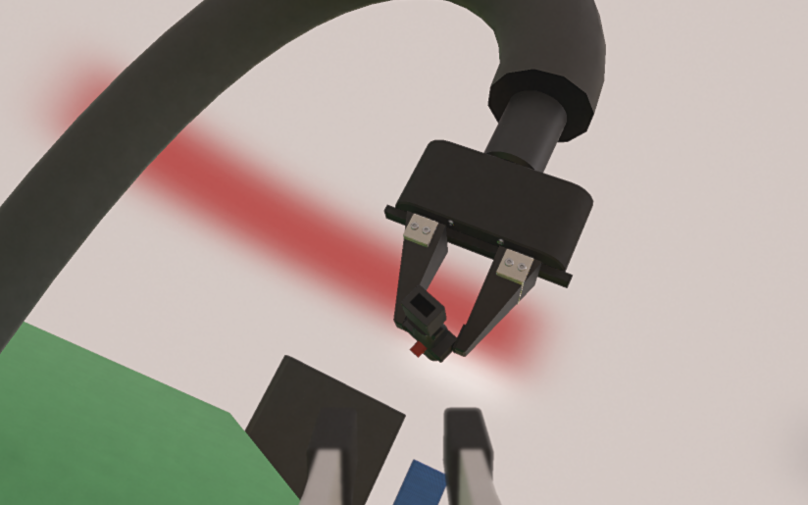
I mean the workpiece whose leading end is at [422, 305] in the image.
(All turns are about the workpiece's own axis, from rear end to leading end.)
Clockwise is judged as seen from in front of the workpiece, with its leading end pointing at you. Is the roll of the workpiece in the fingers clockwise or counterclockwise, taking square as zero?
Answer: clockwise
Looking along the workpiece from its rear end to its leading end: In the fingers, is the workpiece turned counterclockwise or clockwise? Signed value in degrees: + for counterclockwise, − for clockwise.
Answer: 18.7
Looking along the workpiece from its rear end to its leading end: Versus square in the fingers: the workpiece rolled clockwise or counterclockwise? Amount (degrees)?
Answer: 18.7 deg counterclockwise
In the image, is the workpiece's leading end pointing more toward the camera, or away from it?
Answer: toward
